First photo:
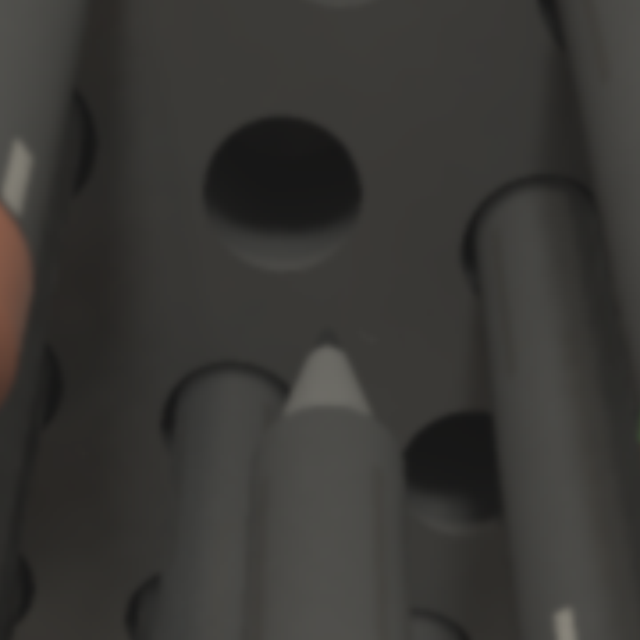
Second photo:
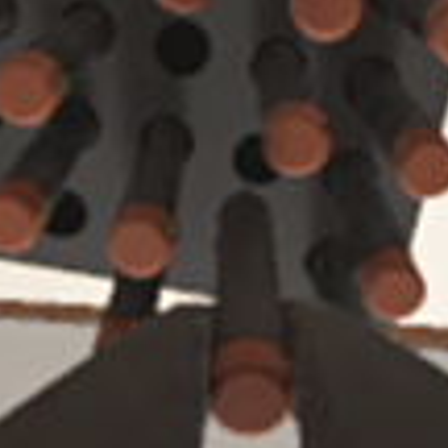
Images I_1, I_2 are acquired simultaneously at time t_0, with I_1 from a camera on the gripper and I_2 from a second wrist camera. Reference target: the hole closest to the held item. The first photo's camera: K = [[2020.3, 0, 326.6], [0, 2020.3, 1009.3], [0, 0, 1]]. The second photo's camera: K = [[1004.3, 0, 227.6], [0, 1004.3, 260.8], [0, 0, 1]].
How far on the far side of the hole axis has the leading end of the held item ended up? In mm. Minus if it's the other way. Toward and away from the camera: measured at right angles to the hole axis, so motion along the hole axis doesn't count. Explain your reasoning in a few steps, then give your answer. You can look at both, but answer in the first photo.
The first photo: leading end at (327, 334), hole at (282, 195)
The second photo: leading end at (244, 189), hole at (259, 159)
Let g be the gap along the axis, d the offset away from the first photo's camera, and s the offset to the right in the first photo
s ≈ 3.8 mm
In the first photo it looks 9.8 mm out along the axis: 0.42 g + 0.91 d - 0.02 s = 9.8
In the second photo it looks 6.3 mm out along the axis: 0.26 g - 0.96 d - 0.08 s = 6.3
Solving: g = 24.2 mm, d = -0.3 mm
=> -0.3
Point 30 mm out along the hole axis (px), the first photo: (276, 377)
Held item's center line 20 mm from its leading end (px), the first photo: (327, 477)
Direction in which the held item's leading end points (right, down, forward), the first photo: [0.00, -0.73, 0.68]
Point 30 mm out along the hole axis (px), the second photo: (262, 195)
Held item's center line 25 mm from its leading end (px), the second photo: (245, 225)
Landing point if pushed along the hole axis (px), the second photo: (243, 161)
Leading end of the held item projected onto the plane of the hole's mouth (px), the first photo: (327, 191)
